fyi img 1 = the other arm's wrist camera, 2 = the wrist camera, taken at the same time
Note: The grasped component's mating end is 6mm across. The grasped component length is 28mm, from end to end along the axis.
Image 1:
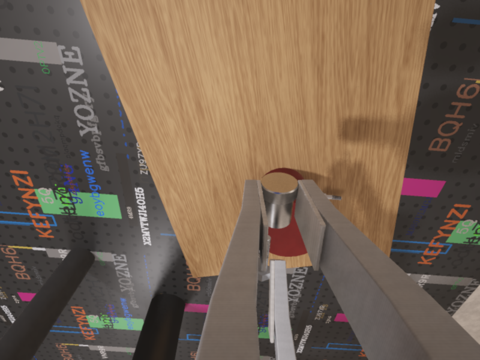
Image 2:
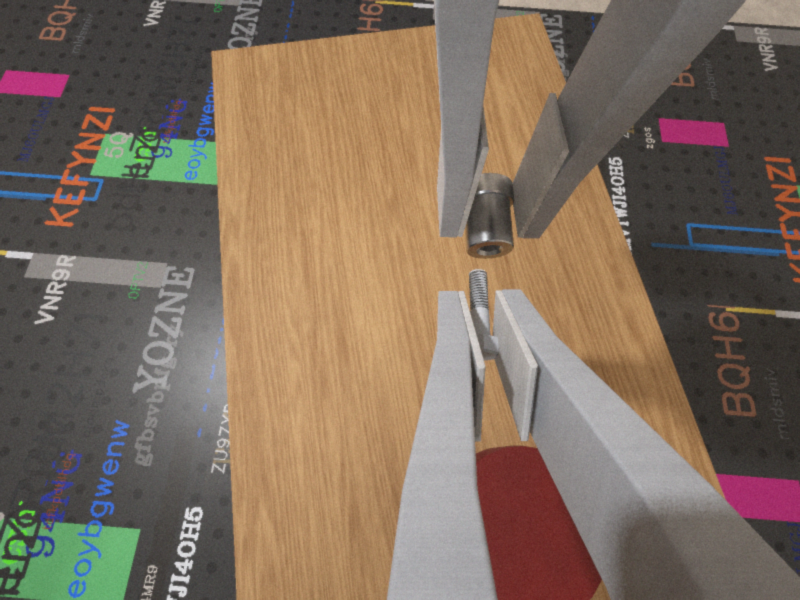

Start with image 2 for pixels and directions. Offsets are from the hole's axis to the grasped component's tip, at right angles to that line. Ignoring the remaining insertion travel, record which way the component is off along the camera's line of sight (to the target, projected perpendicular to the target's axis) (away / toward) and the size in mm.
Toward, 6 mm
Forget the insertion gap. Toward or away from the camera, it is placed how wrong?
Too much toward the camera
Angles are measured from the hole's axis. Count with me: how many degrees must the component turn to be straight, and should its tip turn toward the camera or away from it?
10 degrees, toward the camera.
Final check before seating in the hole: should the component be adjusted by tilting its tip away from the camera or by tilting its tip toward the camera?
It should be adjusted by tilting its tip 10° toward the camera.
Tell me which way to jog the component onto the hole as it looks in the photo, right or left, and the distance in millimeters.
Right, 4 millimeters
